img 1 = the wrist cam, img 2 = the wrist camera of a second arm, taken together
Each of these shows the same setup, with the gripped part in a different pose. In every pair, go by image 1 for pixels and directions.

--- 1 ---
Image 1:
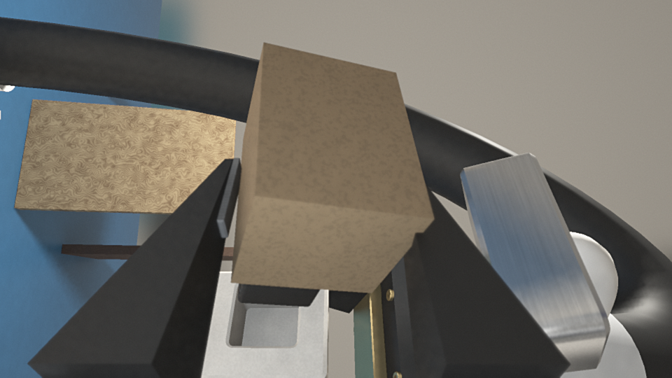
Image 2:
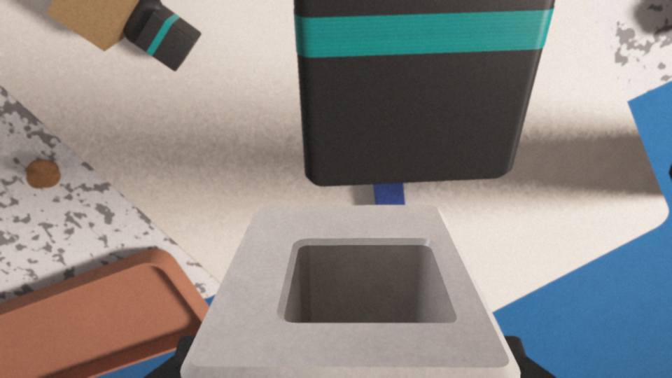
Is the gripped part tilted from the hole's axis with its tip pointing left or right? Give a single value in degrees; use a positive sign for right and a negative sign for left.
-17
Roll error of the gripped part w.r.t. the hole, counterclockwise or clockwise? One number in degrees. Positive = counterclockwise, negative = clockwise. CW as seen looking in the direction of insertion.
+4
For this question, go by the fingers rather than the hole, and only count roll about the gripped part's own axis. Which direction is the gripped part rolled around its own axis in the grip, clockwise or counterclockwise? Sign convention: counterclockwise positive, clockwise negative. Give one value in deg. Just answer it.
+4

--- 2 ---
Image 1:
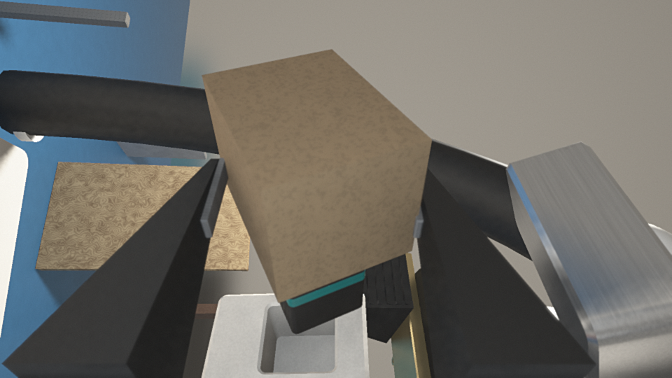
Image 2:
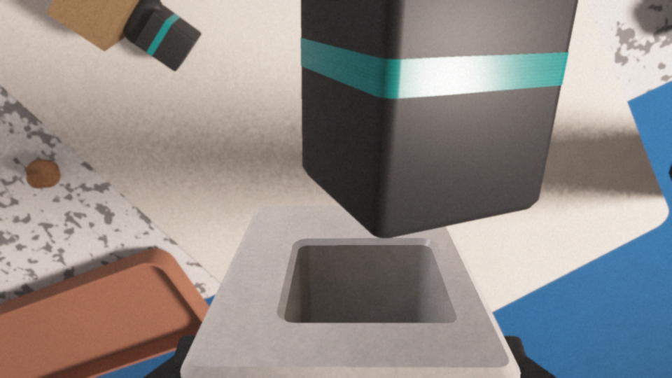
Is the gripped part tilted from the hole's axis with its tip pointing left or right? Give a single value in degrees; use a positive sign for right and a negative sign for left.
-3
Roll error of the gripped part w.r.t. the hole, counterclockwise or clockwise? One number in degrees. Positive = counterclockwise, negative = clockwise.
+25
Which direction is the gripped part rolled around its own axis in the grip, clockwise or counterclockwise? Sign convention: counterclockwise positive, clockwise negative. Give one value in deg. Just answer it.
+25
